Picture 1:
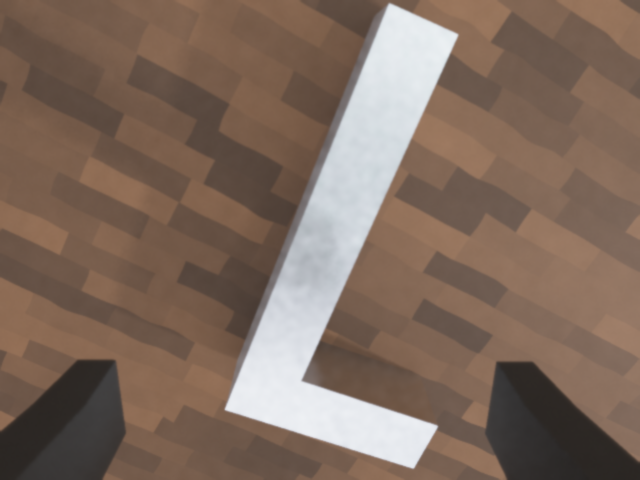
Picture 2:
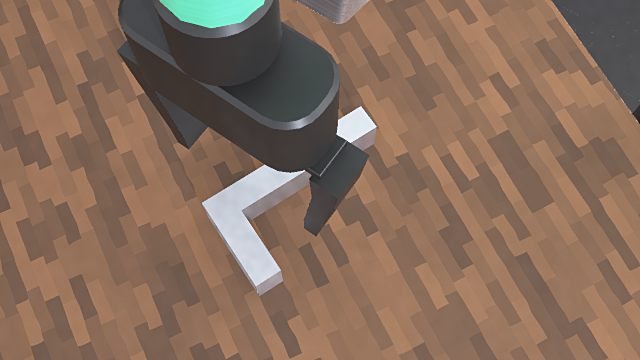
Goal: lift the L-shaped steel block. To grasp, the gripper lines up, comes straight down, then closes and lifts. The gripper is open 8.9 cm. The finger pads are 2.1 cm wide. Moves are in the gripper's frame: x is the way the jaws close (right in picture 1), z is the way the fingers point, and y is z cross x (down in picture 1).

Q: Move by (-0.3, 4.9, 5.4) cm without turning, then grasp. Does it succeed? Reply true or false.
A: false
